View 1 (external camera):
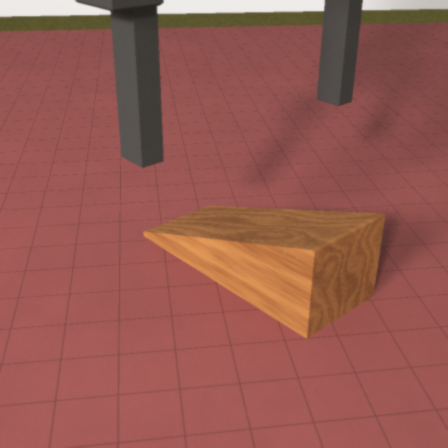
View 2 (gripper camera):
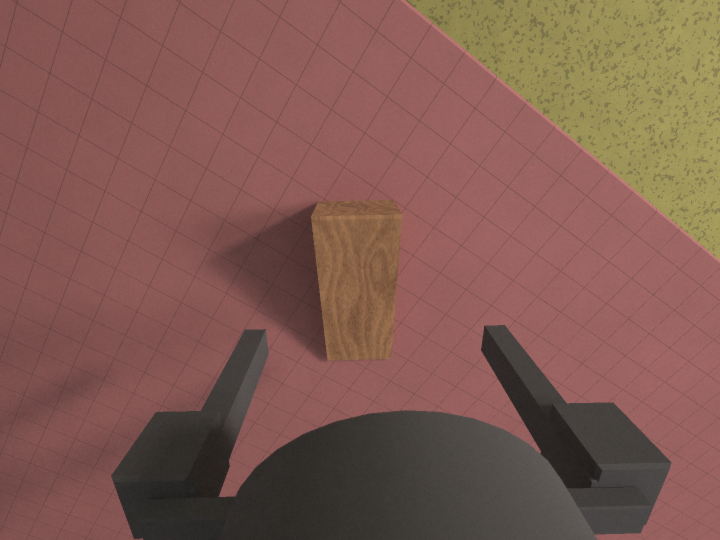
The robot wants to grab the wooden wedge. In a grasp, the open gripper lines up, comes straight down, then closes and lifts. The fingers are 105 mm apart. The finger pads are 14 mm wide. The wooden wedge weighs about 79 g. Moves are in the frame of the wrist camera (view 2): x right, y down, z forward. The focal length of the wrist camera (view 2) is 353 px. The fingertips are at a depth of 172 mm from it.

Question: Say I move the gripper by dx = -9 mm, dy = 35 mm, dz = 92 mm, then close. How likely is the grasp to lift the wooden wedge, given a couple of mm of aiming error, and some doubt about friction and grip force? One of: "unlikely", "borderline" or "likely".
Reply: borderline
